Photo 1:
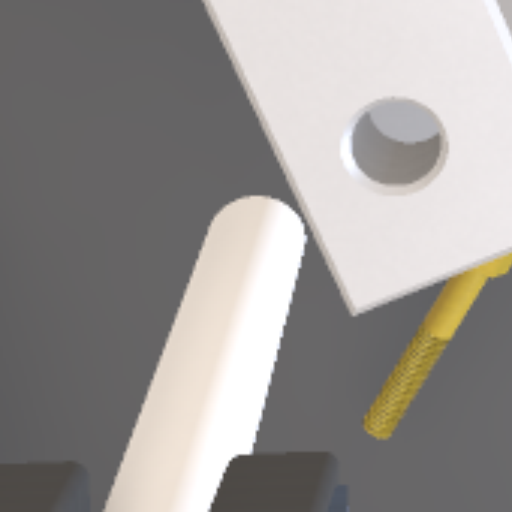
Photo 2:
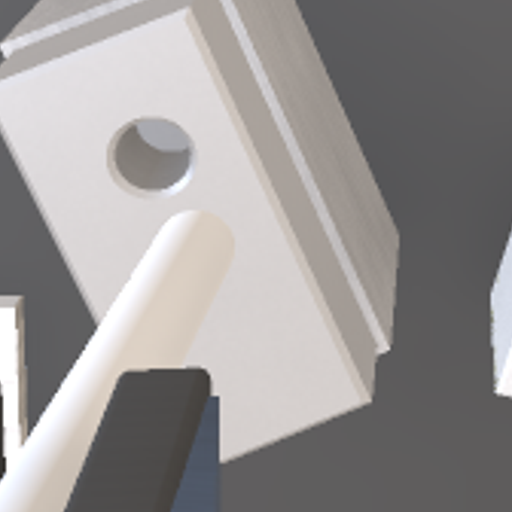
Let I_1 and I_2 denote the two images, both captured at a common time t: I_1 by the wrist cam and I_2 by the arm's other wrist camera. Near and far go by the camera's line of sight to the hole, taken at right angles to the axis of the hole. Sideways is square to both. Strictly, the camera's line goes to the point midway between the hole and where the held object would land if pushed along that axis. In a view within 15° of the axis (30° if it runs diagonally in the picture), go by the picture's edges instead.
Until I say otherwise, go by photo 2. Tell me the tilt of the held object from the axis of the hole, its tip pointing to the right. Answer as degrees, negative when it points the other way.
4.2
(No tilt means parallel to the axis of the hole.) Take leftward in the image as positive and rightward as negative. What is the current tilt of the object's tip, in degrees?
-4.2°
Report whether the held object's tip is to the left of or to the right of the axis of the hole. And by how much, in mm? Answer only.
right, 8 mm
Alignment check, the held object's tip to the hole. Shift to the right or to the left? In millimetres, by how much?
left, 8 mm
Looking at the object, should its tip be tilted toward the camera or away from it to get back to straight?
toward
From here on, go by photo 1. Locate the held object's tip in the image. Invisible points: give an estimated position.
(256, 239)
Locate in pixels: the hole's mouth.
(395, 146)
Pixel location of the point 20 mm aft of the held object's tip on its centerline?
(213, 375)
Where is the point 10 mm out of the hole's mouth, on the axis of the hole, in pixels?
(380, 189)
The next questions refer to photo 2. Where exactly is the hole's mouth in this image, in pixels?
(151, 158)
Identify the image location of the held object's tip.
(196, 247)
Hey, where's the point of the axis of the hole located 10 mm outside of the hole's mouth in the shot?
(132, 196)
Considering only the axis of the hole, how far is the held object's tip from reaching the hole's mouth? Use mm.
21 mm
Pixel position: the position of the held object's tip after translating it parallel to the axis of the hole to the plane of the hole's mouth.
(228, 160)
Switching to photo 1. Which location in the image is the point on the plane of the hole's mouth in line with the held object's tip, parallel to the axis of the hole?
(303, 143)
